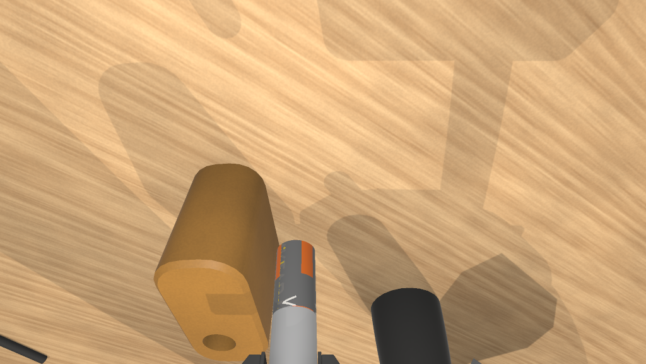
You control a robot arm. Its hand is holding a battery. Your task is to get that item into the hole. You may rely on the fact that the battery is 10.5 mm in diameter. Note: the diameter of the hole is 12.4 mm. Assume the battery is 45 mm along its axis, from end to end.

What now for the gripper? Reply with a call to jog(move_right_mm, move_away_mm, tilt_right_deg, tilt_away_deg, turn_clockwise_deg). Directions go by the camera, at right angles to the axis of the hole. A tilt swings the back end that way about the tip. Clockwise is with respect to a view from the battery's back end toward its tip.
jog(-19.1, 60.4, -3, -2, 0)
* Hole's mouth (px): [219, 342]
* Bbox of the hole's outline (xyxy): [202, 334, 235, 351]
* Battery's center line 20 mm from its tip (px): [294, 319]
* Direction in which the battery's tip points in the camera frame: [-0.02, -0.68, 0.73]
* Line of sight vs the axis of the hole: 63.3°
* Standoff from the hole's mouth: 2.3 mm
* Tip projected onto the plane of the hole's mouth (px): [296, 244]
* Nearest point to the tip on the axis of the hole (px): [218, 348]
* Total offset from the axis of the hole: 63.4 mm
